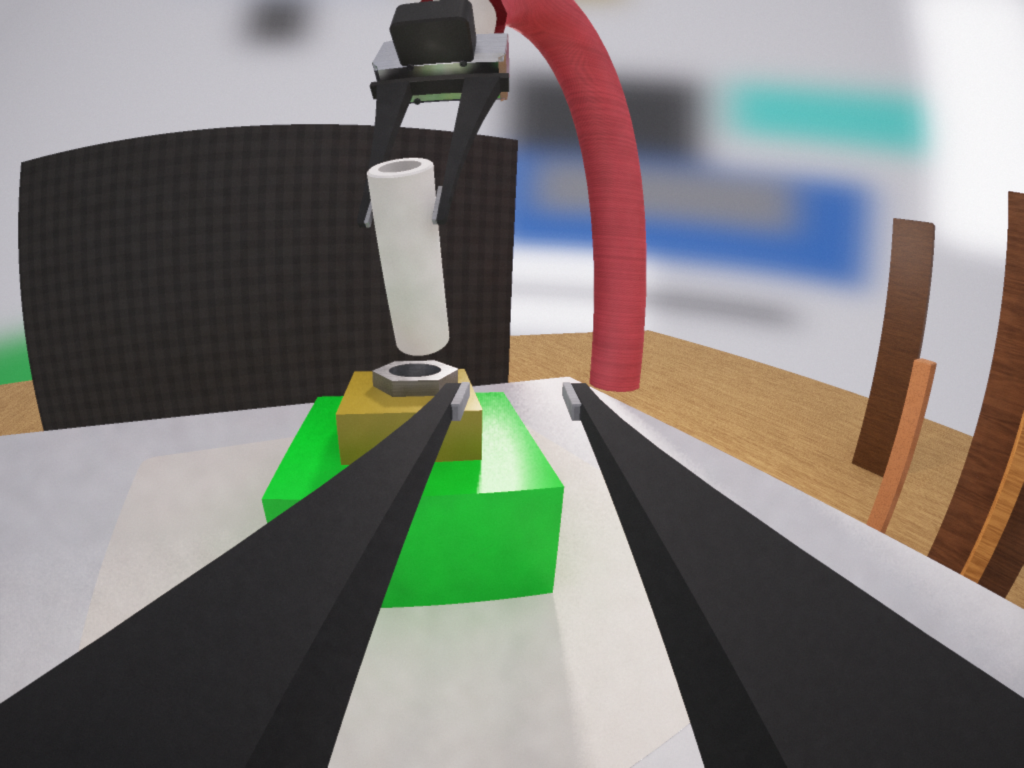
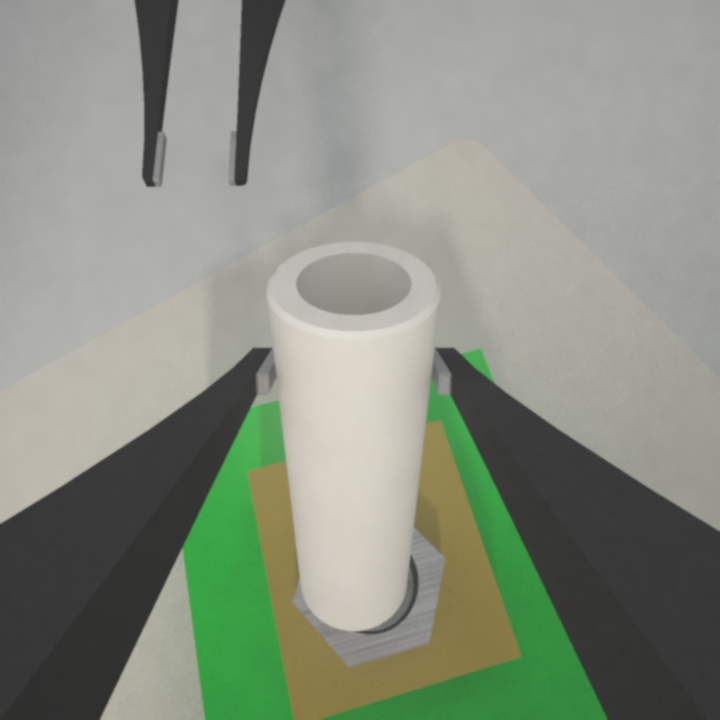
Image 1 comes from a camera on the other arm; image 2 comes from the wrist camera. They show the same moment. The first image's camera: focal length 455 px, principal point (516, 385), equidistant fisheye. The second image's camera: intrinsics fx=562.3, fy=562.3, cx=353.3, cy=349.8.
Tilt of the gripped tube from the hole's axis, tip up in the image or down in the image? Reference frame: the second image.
down

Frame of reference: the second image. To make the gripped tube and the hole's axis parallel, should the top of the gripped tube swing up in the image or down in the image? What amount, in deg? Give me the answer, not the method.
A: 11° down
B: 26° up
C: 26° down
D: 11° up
C

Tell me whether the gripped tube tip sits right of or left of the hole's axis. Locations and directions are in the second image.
left

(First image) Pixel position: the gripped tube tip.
(422, 338)

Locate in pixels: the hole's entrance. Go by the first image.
(415, 369)

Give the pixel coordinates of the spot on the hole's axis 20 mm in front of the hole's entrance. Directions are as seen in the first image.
(414, 336)

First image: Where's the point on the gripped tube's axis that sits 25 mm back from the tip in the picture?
(417, 302)

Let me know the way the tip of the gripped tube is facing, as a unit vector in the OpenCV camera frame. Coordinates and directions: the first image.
[0.00, 0.73, 0.68]

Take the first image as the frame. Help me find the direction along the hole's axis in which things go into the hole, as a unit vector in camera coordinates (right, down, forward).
[-0.04, 0.96, 0.29]

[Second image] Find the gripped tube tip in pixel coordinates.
(353, 576)

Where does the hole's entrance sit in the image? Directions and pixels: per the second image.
(370, 580)

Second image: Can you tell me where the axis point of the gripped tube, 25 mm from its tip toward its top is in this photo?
(353, 528)

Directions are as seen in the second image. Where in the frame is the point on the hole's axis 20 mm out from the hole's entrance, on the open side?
(370, 577)

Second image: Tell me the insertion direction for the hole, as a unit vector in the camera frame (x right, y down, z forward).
[0.02, 0.41, 0.91]

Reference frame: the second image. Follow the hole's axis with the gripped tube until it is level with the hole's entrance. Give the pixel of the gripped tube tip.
(354, 579)

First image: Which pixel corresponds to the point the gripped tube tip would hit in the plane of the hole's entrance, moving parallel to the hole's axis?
(422, 370)
